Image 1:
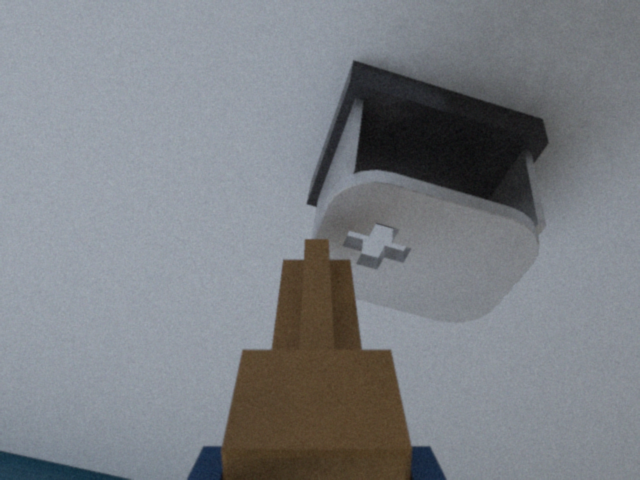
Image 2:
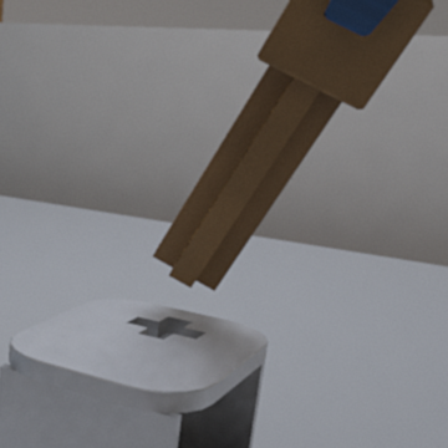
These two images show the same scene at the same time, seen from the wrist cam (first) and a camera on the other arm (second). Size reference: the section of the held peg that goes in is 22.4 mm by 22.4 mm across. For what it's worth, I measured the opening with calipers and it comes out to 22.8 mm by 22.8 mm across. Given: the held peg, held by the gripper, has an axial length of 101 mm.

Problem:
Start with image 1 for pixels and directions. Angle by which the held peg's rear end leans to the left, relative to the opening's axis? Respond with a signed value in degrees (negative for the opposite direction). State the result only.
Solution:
-6
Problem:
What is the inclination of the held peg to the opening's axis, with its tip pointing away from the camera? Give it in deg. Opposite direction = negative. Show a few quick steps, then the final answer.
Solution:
If it were straight, the held peg would be seen about 50° from end-on
It's seen about 26° from end-on
Its rear end leans 50 - 26 = 24° nearer to the camera, so its tip points further from the camera
Final answer: 24
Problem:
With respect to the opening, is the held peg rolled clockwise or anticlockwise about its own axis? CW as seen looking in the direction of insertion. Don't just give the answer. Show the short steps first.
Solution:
Across its tip, its midline runs from (283, 270) to (350, 270)
Matched to the opening, that would run from (284, 261) to (348, 278)
So it's rolled about 16° anticlockwise
Final answer: anticlockwise
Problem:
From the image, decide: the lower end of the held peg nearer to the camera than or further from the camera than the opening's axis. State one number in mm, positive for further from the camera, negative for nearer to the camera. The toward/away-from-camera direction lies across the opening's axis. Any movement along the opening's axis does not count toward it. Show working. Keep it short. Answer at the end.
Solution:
Image 1: tip at (316, 270), opening at (376, 247)
Image 2: tip at (185, 269), opening at (165, 327)
Let g be the gap along the axis, d the offset away from image 1's camera, and s the offset to the right in image 1
s ≈ -19.5 mm
In image 1 it looks 9.2 mm out along the axis: 0.74 g + 0.68 d + 0.04 s = 9.2
In image 2 it looks 3.9 mm across the axis (right is positive): -0.99 d - 0.16 s = 3.9
Solving: g = 14.2 mm, d = -0.8 mm
Final answer: -0.8
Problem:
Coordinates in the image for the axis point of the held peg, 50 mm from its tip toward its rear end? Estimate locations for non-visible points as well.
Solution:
(316, 355)
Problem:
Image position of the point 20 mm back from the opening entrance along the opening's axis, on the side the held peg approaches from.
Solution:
(373, 292)
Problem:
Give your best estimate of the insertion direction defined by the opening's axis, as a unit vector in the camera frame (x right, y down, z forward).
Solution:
[0.13, -0.72, 0.69]
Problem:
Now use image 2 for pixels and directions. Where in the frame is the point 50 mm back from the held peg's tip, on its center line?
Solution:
(270, 136)
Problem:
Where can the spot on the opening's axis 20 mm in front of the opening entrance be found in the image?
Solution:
(173, 265)
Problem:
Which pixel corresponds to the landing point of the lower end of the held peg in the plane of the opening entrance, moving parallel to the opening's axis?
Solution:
(180, 311)
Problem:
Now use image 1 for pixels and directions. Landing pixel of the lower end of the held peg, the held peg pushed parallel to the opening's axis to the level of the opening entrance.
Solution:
(321, 238)
